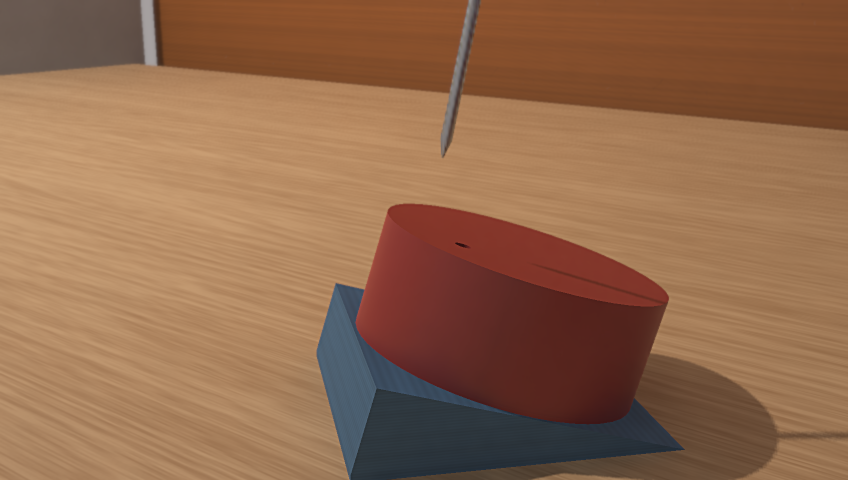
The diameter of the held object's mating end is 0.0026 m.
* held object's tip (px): (442, 158)
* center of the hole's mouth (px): (462, 245)
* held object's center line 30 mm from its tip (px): (471, 17)
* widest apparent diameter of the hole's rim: 17 px
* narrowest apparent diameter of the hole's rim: 3 px
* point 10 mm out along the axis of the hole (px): (477, 200)
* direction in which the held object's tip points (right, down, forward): [-0.20, 0.98, 0.03]
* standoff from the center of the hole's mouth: 0.0157 m
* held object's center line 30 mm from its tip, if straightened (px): (484, 17)
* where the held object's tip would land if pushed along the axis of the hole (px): (421, 228)
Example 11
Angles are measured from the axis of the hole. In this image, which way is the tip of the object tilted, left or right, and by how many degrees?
Right, 5 degrees
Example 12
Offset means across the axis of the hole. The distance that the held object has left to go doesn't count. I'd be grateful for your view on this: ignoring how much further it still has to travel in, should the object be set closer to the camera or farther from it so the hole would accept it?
closer
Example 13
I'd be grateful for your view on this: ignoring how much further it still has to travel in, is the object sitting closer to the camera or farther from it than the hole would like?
farther
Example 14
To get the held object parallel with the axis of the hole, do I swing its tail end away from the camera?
no
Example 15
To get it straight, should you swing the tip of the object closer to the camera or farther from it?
farther
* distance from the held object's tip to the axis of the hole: 0.0105 m
